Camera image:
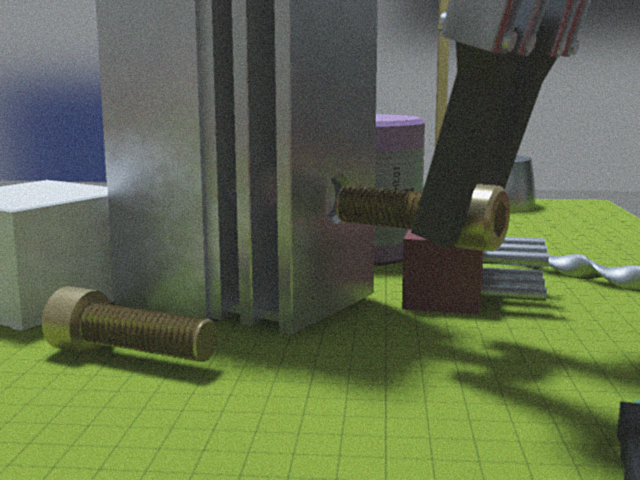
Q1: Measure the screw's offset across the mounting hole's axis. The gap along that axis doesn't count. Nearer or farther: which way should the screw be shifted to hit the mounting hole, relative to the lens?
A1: Farther

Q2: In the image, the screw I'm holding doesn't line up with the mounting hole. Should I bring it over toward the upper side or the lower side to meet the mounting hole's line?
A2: upper

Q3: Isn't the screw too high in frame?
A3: No
